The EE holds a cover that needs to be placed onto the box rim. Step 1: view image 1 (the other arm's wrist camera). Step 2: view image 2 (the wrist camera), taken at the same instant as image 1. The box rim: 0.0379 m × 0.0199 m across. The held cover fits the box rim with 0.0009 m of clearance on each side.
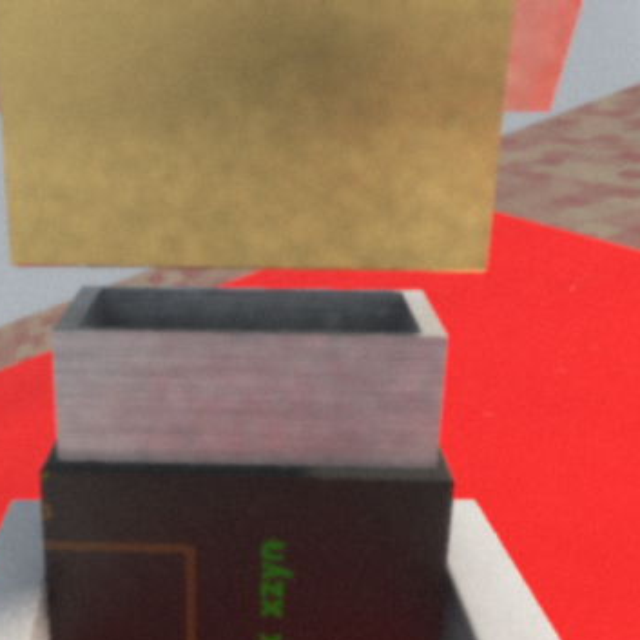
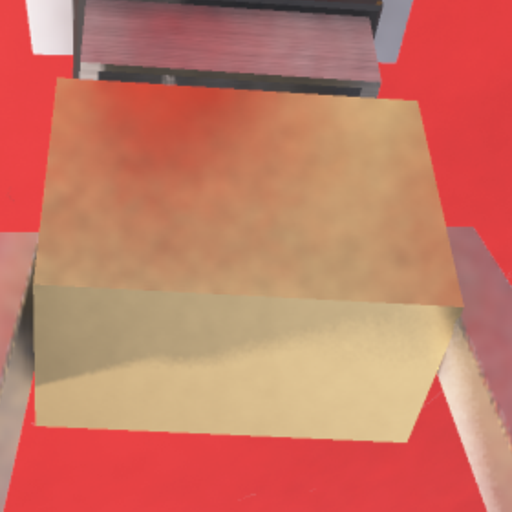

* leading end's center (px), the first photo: (248, 243)
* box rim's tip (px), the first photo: (249, 308)
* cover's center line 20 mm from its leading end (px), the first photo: (252, 29)
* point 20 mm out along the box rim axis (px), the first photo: (253, 105)
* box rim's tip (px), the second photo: (223, 130)
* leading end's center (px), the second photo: (227, 163)
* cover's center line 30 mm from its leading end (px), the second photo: (235, 355)
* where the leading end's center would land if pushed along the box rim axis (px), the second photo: (225, 127)
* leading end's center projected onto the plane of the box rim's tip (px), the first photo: (247, 310)
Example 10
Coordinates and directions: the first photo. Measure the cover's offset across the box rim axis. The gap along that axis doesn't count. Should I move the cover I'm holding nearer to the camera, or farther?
I should move it farther.
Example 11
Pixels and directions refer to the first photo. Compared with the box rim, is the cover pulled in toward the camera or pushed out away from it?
Pulled in
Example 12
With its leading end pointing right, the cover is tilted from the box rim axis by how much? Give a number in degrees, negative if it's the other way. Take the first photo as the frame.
0
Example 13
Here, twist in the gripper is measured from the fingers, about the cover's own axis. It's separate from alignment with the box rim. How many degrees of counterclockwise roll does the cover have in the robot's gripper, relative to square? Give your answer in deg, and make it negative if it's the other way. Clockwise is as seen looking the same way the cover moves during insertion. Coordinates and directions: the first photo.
-6
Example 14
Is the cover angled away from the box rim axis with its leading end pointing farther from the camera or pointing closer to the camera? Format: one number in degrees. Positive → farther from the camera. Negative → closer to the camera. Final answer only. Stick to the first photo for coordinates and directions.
0
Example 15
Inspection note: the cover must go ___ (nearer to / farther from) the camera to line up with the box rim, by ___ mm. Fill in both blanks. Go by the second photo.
Farther from, 1 mm
